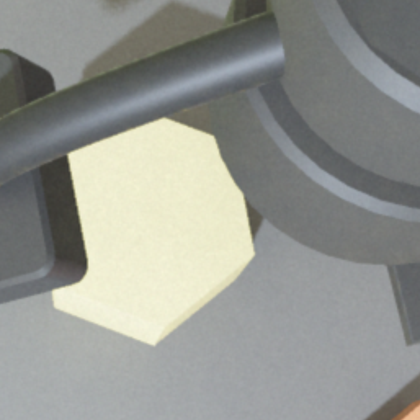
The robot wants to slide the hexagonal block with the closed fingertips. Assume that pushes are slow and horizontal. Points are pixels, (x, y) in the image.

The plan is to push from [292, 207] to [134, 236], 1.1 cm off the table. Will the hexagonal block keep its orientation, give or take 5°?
Yes
